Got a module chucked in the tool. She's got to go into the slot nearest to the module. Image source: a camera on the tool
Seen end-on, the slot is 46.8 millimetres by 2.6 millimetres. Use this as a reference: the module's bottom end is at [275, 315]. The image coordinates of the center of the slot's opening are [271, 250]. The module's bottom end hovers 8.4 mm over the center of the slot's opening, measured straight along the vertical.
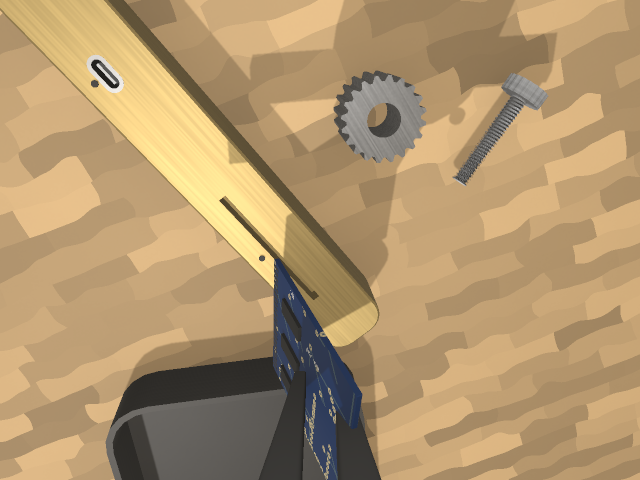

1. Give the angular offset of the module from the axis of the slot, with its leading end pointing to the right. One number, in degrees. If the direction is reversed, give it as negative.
-18.0

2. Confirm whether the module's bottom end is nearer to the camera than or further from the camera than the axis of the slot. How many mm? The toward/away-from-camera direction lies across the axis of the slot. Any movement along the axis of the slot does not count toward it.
19 mm further

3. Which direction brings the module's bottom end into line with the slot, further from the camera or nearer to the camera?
Nearer

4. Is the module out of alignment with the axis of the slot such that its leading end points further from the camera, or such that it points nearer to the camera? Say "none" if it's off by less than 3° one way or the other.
Nearer

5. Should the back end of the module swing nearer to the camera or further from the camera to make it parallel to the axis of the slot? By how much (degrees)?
12.6° nearer

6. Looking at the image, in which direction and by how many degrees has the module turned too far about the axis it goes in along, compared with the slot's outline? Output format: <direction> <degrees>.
clockwise 38.7

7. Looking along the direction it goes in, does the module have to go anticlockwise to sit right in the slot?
Yes

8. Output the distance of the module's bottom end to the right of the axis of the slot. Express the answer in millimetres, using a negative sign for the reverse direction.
+1

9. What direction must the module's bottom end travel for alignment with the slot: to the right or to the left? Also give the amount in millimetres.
1 mm left
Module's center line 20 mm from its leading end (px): [298, 358]
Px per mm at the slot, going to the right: 3.1
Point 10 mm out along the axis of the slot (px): [272, 263]
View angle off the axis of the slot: 23.2°
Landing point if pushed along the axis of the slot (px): [275, 302]
